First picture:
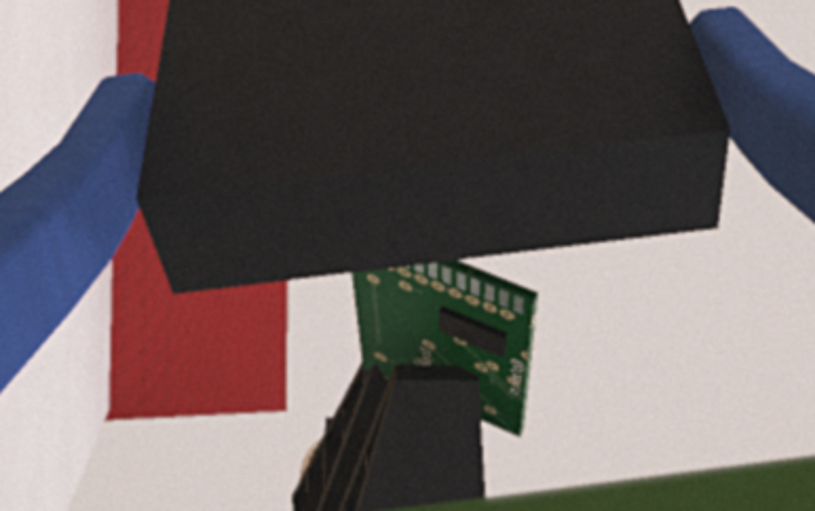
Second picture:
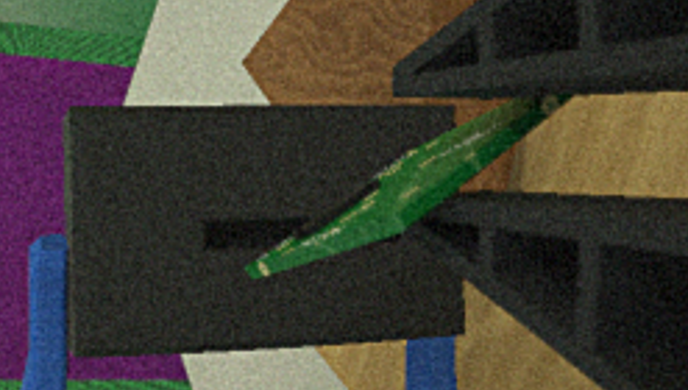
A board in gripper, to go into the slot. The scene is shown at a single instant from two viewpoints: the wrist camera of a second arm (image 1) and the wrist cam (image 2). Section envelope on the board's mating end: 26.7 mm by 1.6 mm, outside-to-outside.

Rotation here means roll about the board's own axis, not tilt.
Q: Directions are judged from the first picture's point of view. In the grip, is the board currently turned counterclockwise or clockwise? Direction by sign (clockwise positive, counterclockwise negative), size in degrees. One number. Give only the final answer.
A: 31

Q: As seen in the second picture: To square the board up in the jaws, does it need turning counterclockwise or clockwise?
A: Clockwise

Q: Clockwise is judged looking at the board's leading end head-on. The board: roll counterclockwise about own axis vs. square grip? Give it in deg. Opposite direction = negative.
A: -31

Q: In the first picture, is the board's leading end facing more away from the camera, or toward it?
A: Toward
